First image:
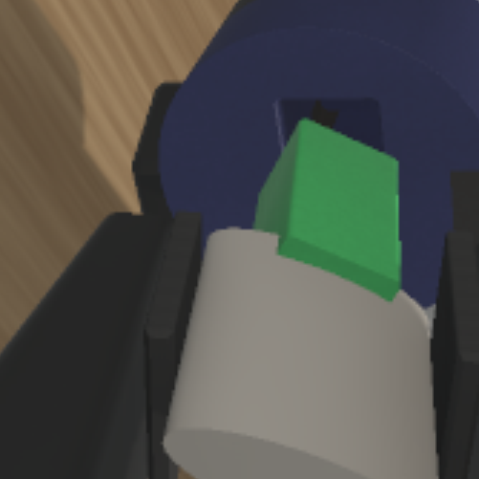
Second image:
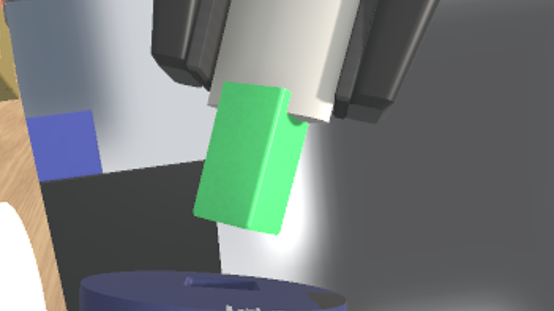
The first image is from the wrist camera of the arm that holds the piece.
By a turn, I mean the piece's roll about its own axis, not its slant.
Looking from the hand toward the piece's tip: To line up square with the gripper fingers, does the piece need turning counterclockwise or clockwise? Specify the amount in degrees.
counterclockwise, 22.9°
